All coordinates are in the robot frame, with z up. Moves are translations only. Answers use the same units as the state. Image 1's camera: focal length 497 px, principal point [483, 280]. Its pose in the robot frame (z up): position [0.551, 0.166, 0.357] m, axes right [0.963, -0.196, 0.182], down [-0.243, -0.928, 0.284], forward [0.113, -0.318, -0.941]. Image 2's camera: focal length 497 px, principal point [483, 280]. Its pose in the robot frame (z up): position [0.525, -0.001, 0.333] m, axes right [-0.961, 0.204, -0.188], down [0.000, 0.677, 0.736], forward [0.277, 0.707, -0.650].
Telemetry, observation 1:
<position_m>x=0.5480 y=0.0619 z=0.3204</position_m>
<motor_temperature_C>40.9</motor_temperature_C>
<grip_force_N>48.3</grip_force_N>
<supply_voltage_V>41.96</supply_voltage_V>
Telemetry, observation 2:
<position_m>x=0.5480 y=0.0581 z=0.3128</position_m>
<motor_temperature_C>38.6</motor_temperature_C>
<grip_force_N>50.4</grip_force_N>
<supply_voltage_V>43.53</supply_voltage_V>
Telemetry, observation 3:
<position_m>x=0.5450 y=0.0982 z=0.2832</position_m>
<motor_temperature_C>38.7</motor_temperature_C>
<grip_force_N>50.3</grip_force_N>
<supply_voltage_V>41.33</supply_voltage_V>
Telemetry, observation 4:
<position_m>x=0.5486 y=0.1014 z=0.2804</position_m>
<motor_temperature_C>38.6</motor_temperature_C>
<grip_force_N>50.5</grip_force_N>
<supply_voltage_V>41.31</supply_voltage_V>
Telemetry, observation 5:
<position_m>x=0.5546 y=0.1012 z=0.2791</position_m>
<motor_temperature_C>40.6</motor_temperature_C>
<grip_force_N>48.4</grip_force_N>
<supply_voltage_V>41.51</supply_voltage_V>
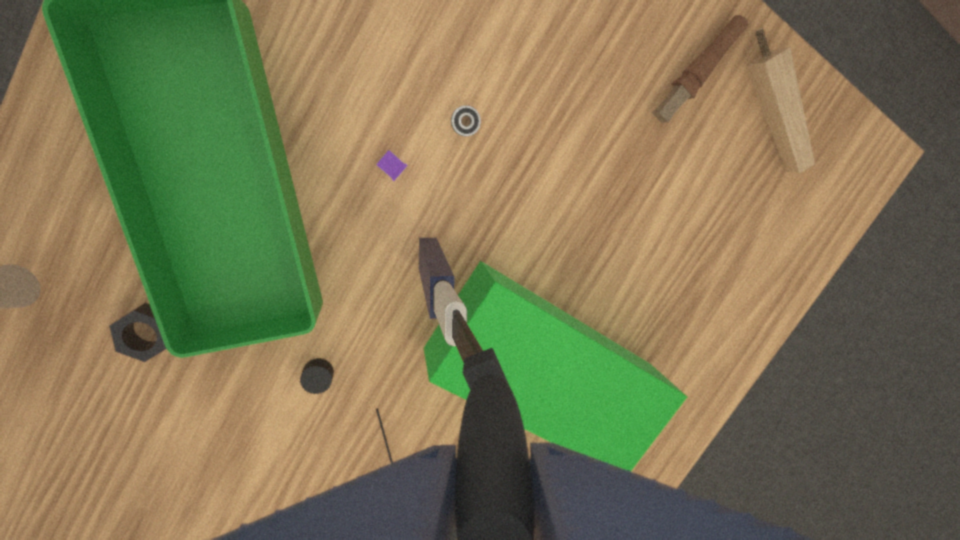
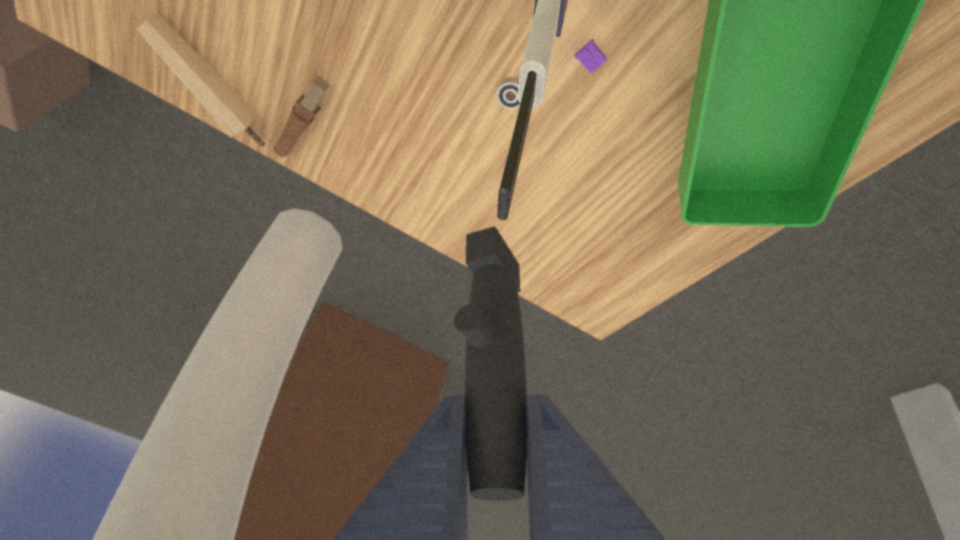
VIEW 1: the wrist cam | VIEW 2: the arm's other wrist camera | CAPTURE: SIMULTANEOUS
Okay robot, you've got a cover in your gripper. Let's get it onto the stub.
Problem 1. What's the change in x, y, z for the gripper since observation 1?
x=0.0066 y=0.0393 z=-0.0413
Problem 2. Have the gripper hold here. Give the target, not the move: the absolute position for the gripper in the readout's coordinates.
x=0.5546 y=0.1012 z=0.2791
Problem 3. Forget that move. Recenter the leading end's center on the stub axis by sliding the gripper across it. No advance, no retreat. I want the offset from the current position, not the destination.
x=-0.0008 y=-0.0028 z=0.0003
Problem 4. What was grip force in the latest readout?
48.4 N
